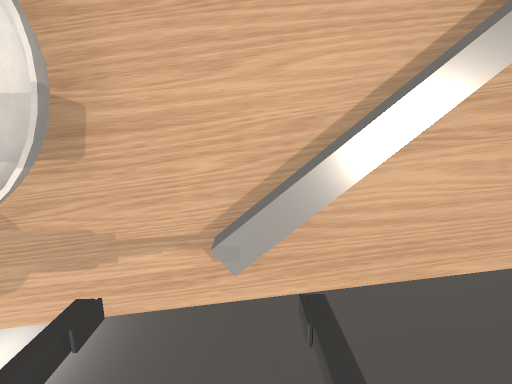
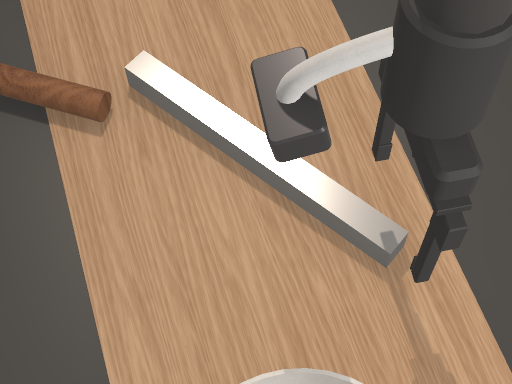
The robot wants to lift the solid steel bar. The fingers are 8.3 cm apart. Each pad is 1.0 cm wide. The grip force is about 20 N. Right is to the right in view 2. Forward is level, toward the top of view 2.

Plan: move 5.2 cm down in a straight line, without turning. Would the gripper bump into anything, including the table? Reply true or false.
false
